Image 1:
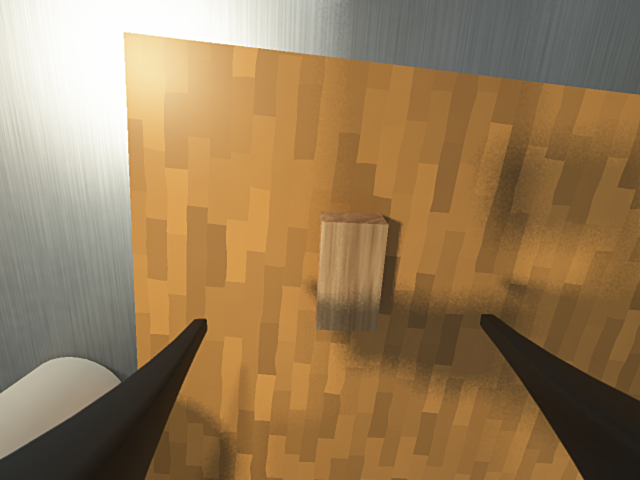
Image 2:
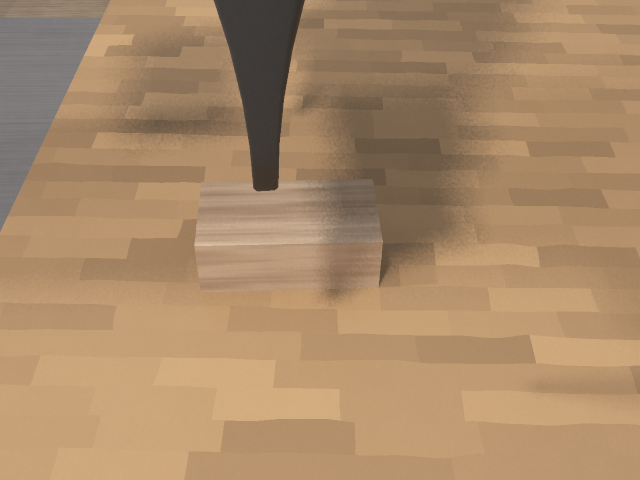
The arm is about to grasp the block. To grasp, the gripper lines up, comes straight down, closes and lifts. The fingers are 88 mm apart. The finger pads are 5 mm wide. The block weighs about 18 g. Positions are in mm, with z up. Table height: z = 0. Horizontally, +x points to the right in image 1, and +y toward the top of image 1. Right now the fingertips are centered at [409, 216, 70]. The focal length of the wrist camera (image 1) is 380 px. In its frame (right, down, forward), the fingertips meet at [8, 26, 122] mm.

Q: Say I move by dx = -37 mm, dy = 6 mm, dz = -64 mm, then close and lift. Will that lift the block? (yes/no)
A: no
